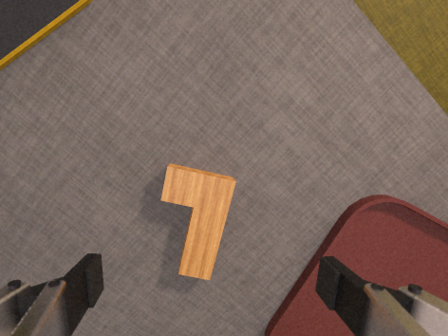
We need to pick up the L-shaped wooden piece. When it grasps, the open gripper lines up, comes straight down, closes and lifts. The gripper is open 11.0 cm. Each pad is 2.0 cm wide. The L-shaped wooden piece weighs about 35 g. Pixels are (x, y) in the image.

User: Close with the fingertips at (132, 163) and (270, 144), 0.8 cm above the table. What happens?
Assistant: It slips out as the fingers close.
